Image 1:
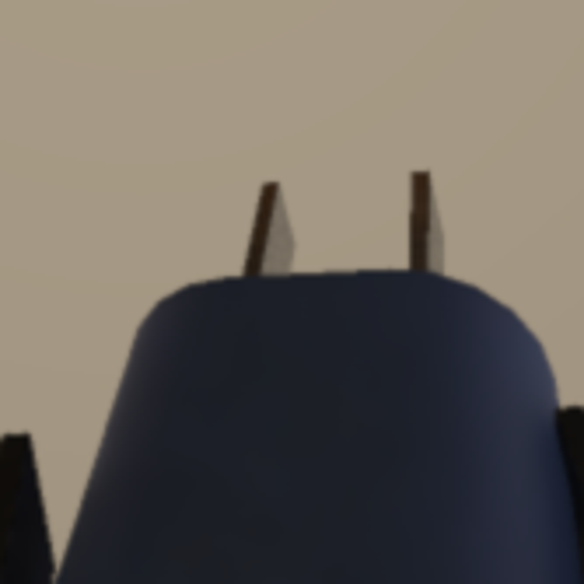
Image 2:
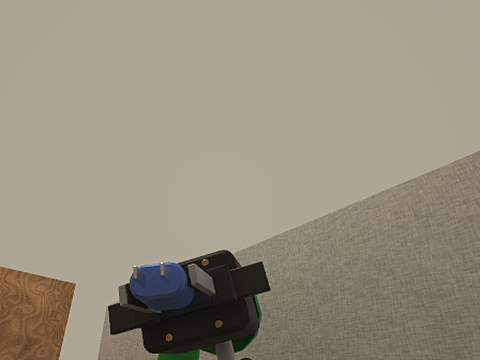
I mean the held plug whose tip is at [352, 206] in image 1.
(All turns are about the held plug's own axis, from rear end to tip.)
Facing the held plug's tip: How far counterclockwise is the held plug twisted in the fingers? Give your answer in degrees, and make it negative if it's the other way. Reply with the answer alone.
-7
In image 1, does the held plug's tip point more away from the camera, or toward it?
away
